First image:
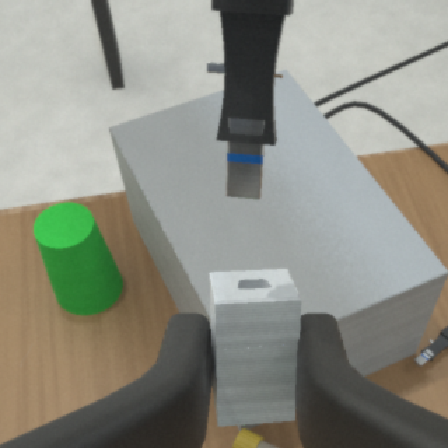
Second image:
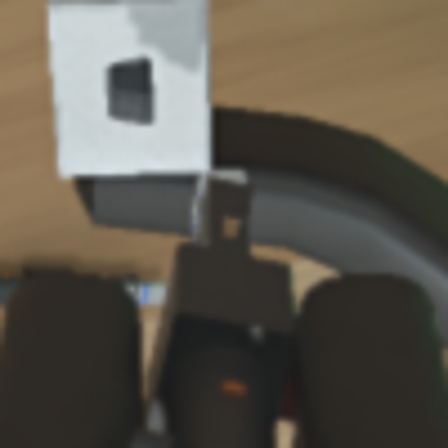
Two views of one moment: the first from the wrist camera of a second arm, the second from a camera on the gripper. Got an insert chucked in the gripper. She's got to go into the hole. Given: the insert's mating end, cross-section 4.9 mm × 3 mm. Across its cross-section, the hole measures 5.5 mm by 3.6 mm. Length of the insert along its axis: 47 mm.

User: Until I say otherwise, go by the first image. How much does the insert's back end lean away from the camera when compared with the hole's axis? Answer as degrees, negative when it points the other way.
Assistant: 0.1
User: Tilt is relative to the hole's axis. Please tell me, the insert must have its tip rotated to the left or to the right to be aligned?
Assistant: To the right.
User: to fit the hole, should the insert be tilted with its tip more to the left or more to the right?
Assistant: right
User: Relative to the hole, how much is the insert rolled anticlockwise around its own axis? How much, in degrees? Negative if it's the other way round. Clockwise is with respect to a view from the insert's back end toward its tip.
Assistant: -14.6
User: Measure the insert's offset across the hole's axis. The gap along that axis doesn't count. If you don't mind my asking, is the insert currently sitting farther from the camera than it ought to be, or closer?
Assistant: closer
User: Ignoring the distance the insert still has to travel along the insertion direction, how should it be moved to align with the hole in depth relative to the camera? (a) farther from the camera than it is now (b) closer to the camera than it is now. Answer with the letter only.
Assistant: a
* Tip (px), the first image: (244, 195)
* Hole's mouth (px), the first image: (253, 283)
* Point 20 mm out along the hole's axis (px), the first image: (255, 160)
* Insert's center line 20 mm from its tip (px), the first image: (252, 37)
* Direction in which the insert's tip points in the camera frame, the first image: [-0.05, 0.86, 0.50]
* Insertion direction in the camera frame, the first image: [-0.01, 0.87, 0.50]
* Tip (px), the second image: (217, 199)
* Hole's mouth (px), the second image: (129, 91)
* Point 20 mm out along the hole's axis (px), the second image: (117, 186)
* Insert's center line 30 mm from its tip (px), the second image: (218, 375)
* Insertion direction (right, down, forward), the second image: [0.04, -0.44, 0.90]
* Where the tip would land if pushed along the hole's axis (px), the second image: (217, 118)
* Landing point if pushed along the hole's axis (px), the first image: (243, 302)
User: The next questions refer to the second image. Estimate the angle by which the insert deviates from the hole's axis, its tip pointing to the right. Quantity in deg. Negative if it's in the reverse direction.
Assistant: 0.0
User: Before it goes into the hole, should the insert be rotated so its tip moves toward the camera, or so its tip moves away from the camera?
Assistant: It should be rotated so its tip moves toward the camera.
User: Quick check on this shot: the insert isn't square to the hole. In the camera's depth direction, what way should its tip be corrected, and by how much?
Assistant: Toward the camera, 2.6°
